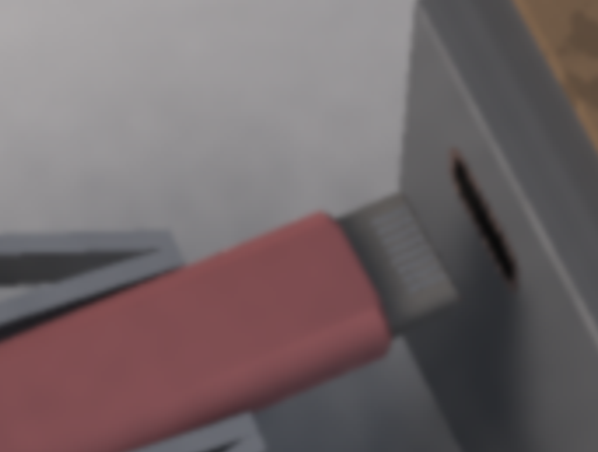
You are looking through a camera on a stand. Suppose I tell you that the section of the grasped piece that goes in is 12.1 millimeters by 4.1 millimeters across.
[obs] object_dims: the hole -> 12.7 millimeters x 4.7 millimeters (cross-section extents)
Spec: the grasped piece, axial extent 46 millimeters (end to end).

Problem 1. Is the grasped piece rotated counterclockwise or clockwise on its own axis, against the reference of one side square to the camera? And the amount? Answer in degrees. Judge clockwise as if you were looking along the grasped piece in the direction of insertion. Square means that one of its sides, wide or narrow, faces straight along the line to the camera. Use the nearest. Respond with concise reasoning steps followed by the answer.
Across its tip, its midline runs from (398, 196) to (459, 306)
Square to the camera, that would run from (403, 187) to (454, 314)
So it's rolled about 24° counterclockwise
Answer: Counterclockwise, 24°

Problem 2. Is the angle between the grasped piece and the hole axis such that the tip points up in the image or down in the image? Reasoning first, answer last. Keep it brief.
Tip at (429, 251)
30 mm back along its center line: (122, 380)
If it were straight, that would be at (117, 371)
The difference has a component of 10.5 px down in the image
At about 11.59 px/mm, that's 10.5 / 11.59 = 0.9 mm
Its tail end leans asin(0.9 / 30) = 2° that way, so its tip points up in the image
Answer: Up

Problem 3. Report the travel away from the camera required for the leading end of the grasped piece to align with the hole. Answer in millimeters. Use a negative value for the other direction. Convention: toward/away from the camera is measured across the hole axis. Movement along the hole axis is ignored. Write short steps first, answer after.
Tip at (429, 251), hole at (484, 219)
Gap along the axis ≈ 7.1 mm
Pushed straight in, it lands at (500, 223)
Its miss has a component of 14.6 px closer to the camera
Scale that way ≈ 3.13 px/mm
Offset = 14.6 / 3.13 = 4.7 mm
Answer: 4.7

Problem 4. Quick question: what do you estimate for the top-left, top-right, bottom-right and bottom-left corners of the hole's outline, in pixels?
(456, 150), (516, 262), (511, 288), (452, 178)

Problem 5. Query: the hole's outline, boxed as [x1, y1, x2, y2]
[452, 150, 516, 288]

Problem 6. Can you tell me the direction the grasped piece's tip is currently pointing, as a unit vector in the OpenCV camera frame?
[0.89, -0.40, 0.19]

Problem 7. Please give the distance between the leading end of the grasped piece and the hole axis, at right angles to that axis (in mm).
4.7 mm

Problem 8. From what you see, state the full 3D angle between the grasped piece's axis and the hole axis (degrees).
2°
